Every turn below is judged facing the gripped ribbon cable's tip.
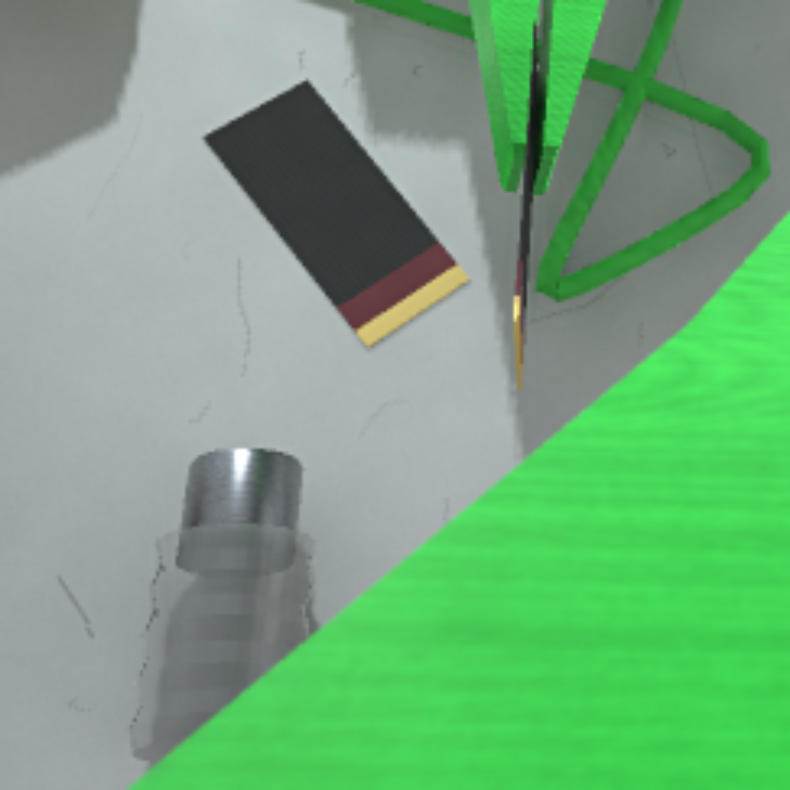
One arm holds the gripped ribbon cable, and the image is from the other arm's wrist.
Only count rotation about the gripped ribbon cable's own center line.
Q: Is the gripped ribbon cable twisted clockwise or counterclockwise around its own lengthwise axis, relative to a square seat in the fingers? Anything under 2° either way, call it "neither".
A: counterclockwise
